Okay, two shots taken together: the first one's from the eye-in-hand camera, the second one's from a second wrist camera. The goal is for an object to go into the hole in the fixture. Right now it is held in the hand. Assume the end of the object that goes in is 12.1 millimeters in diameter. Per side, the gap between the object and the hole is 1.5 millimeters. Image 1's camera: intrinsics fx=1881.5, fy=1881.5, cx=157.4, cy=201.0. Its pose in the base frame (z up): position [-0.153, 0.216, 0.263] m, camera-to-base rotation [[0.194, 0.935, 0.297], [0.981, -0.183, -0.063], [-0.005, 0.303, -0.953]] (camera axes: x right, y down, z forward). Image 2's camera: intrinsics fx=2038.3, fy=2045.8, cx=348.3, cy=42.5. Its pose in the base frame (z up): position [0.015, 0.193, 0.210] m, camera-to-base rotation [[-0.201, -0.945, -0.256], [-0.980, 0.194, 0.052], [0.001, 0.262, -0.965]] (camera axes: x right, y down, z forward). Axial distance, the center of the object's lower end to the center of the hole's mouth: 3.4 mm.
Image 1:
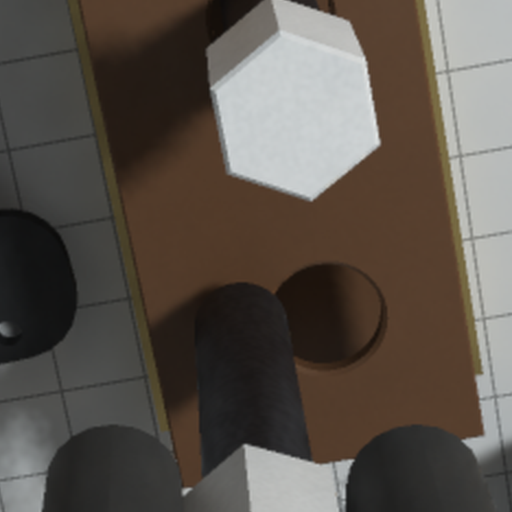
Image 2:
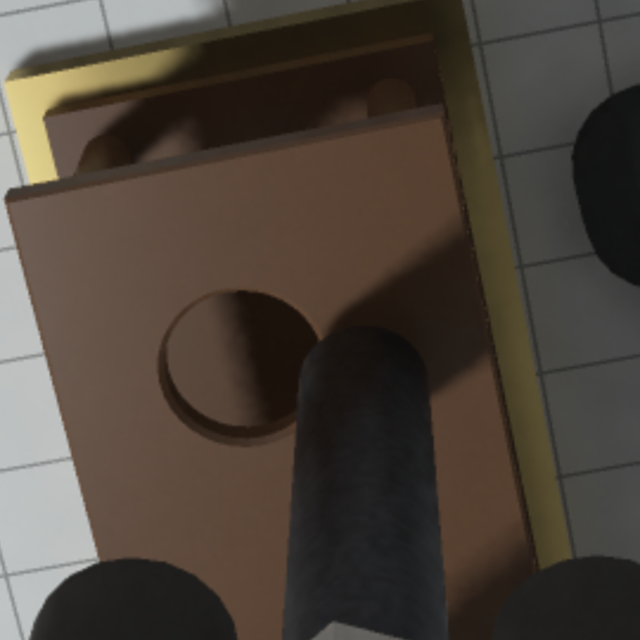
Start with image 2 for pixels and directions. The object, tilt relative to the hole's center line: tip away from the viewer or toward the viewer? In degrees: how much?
0°

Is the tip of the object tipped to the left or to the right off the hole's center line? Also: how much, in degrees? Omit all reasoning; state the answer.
0°

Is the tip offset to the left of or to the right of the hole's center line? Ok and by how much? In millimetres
11.3 mm right

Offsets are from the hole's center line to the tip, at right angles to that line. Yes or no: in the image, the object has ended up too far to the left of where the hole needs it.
No
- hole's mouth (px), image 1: (325, 319)
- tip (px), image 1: (240, 326)
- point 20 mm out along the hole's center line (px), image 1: (339, 379)
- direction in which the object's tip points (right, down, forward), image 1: [0.00, -0.30, 0.95]
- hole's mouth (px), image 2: (243, 367)
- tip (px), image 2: (363, 385)
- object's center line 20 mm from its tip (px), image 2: (364, 488)
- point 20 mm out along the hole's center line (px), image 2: (232, 466)
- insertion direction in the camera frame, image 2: [0.00, -0.26, 0.97]
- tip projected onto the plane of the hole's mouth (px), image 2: (363, 370)
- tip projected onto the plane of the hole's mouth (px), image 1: (239, 316)

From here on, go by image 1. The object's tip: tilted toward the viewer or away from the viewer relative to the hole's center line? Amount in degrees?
0°
